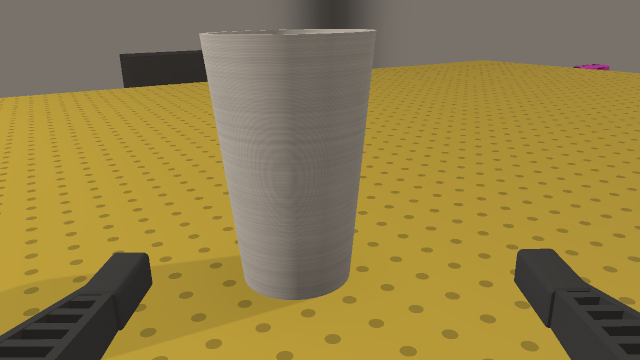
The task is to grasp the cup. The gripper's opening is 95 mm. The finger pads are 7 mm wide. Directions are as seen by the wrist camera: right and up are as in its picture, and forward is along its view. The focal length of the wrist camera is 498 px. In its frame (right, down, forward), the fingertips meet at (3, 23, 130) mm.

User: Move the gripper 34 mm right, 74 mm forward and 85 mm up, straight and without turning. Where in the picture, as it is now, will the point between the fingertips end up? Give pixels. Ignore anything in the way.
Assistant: (410, 27)

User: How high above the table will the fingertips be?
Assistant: 114 mm

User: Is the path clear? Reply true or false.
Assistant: false

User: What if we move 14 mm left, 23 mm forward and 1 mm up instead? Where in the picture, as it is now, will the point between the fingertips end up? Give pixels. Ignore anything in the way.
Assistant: (285, 252)

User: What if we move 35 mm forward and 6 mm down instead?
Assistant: (329, 267)

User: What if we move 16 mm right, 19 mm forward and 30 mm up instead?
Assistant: (383, 157)

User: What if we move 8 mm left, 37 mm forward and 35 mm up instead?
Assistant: (306, 144)
